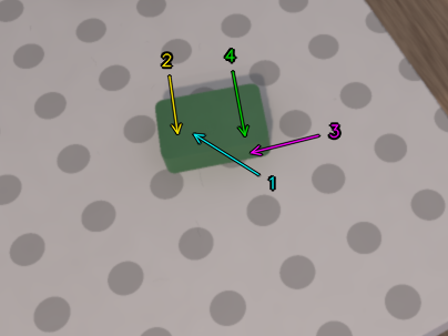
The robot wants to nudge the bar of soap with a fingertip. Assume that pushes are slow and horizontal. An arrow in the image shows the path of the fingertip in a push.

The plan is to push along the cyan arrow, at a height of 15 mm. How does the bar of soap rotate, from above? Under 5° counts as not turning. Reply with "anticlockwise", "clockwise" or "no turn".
clockwise

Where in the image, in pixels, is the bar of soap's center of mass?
(213, 128)

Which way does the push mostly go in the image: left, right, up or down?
left

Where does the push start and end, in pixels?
From (258, 174) to (194, 134)
